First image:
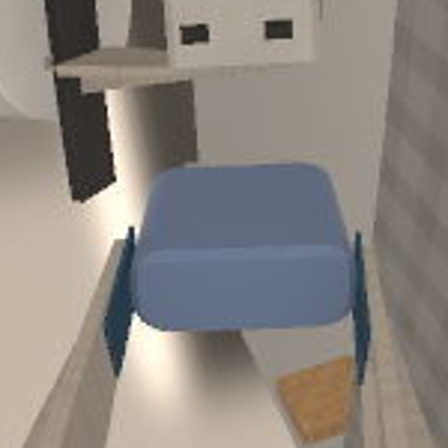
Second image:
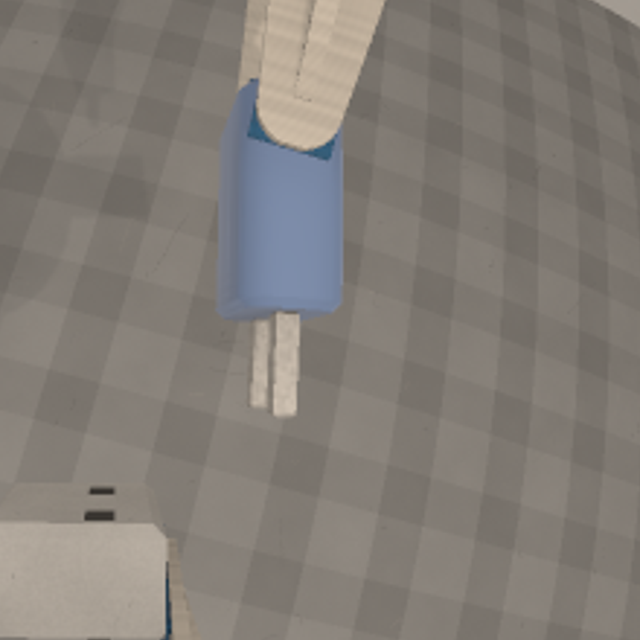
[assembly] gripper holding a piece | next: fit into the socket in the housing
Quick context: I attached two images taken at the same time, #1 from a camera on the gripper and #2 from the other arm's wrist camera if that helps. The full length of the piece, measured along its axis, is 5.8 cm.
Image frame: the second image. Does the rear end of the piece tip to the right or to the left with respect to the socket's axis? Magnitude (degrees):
1.9° right
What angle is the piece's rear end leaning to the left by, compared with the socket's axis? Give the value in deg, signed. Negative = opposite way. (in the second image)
-1.9
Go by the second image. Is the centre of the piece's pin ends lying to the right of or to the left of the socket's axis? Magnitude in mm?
31.3 mm right
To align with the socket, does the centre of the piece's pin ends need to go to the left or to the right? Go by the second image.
Left
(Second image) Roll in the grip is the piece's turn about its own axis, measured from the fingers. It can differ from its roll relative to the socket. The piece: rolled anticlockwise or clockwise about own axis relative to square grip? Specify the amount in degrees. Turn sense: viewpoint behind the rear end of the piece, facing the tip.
1.8° anticlockwise
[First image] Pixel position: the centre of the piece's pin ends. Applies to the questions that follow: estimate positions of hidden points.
(241, 167)
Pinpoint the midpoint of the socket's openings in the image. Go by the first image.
(236, 31)
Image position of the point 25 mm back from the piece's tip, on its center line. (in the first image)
(242, 213)
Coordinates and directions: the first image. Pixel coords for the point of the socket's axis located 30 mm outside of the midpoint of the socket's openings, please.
(233, 57)
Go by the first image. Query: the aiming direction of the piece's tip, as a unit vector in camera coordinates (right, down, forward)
[-0.04, -0.38, 0.93]
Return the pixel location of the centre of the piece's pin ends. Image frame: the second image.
(268, 411)
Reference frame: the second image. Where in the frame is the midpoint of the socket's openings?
(100, 502)
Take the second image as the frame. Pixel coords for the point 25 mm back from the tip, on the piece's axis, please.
(273, 278)
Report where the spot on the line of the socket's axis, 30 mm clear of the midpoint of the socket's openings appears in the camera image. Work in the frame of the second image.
(100, 341)
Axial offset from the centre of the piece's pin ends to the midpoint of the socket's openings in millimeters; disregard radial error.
17.2 mm
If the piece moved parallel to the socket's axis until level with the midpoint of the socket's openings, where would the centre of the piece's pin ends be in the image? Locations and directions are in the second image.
(265, 501)
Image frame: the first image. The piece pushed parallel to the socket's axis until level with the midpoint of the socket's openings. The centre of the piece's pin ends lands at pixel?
(242, 144)
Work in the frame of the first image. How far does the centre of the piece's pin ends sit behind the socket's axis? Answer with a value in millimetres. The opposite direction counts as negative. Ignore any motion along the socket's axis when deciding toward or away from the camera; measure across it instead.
+31.2
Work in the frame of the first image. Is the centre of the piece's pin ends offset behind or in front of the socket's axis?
Behind
